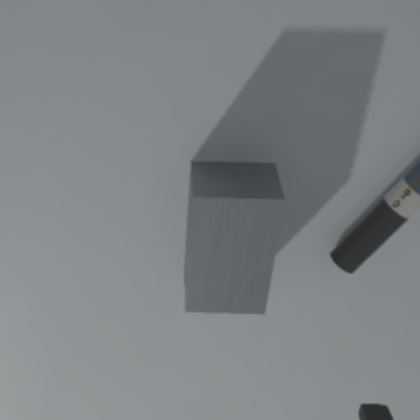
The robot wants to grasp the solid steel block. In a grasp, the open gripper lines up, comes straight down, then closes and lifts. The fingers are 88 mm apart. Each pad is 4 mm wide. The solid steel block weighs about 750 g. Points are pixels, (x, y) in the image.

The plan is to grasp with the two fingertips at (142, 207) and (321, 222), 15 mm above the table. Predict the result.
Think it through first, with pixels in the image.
Way in: clear.
The fingers overlap it by 19 mm from their tips.
Width at the pads: 41 mm
Once gripped, the pads press on it head-on.
Weight: about 750 g
Center of mass: (228, 239), 13 mm horizontally from the middle of where it's gripped
The pads can hold that.
Answer: It's held firmly, and lifts cleanly.
